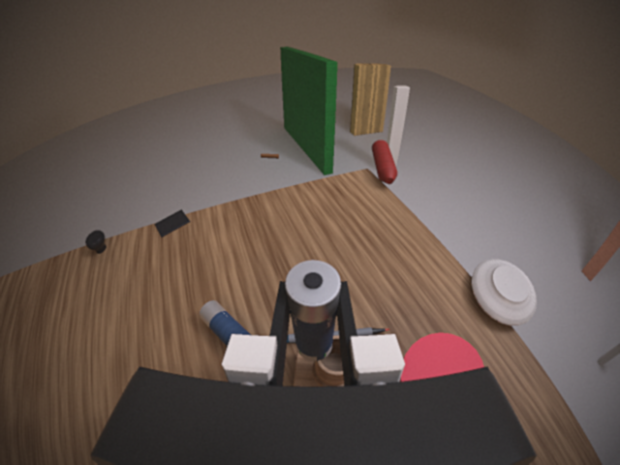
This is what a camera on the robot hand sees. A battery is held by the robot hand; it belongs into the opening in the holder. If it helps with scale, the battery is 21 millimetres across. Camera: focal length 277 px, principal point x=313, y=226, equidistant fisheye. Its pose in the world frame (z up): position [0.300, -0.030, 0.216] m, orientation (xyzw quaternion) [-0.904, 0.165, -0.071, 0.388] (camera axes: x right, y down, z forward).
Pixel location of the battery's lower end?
x=314, y=344

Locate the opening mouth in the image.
x=337, y=354

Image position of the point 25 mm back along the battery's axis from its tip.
x=313, y=328

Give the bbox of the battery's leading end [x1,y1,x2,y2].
[296, 328, 331, 361]

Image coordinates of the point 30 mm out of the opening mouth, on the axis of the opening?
x=342, y=334

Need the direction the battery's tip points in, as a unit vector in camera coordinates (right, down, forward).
[0.01, 0.70, 0.71]

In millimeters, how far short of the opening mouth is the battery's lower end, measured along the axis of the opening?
4 mm

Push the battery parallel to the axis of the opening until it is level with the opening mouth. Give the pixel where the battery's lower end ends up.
x=314, y=347

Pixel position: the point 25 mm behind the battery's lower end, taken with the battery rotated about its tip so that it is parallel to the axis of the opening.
x=314, y=326

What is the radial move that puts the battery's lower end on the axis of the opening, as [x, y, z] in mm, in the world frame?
[11.3, -9.7, 0.0]

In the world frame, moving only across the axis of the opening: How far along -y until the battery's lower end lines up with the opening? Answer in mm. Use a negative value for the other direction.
10

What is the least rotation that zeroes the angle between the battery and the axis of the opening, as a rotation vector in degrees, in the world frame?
[-2, 1, 0]

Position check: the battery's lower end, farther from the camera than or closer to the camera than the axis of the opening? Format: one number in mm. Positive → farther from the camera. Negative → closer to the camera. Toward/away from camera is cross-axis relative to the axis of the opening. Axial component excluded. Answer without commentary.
3

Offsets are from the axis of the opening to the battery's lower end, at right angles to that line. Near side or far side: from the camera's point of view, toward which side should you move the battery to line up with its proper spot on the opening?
Near side

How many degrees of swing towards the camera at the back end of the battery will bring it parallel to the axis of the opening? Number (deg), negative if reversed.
-2

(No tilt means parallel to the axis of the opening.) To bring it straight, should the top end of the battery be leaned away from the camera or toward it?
Lean it 2 degrees away from the camera.

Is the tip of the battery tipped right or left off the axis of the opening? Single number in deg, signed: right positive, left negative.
0

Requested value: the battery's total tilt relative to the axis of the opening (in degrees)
2
